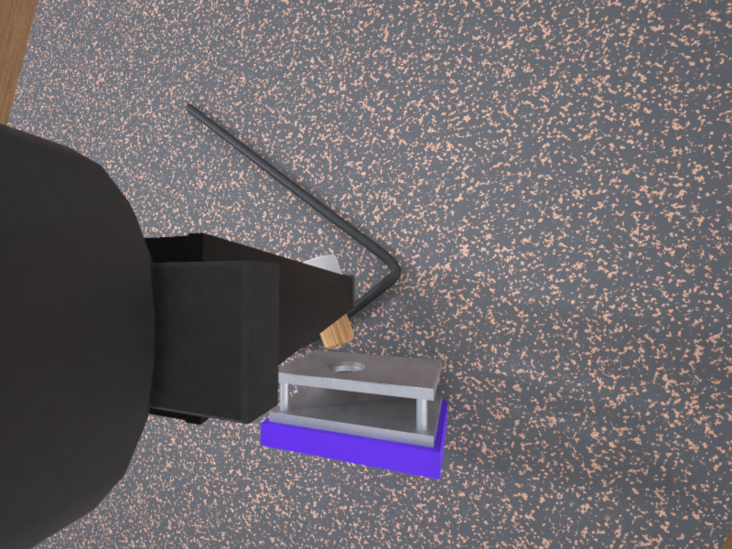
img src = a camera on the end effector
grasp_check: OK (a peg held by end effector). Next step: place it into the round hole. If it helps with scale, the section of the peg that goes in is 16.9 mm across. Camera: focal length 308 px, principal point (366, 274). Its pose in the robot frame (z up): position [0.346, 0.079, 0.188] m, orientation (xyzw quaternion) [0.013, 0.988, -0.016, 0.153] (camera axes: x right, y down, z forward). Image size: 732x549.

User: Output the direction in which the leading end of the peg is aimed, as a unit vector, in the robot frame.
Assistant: [-0.32, 0.94, -0.09]
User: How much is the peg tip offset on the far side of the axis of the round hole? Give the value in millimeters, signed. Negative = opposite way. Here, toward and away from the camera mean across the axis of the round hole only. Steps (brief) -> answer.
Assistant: Leading end at (340, 343), round hole at (345, 366)
Gap along the axis ≈ 12.0 mm
Pushed straight in, it lands at (340, 366)
Its miss has a component of 0.6 px away from the camera
Scale that way ≈ 0.5 px/mm
Offset = 0.6 / 0.5 = 1.2 mm
Answer: 1.2
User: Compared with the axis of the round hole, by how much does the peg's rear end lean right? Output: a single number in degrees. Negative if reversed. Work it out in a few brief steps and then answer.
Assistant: Leading end at (340, 343)
30 mm back along its center line: (321, 291)
If it were straight, that would be at (340, 287)
The difference has a component of 19.4 px left
At about 1.86 px/mm, that's 19.4 / 1.86 = 10.4 mm
Its rear end leans asin(10.4 / 30) = 20° that way, so its leading end points right
Answer: -20
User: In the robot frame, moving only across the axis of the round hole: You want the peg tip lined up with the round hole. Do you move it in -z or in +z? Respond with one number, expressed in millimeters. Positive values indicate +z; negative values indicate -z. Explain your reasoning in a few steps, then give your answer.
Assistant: Move right ≈ 2.7 mm, along [-0.93, 0.02, -0.37]
Move away from the camera ≈ -1.1 mm, along [0.37, -0.01, -0.93]
z: 2.7 × -0.37 + -1.1 × -0.93 = 0.0 mm
Answer: 0.0
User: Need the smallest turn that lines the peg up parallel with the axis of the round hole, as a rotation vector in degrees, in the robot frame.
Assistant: [5, 0, -20]
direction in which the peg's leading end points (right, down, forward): [0.35, 0.94, -0.04]
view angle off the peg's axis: 82°
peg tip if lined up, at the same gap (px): (345, 343)
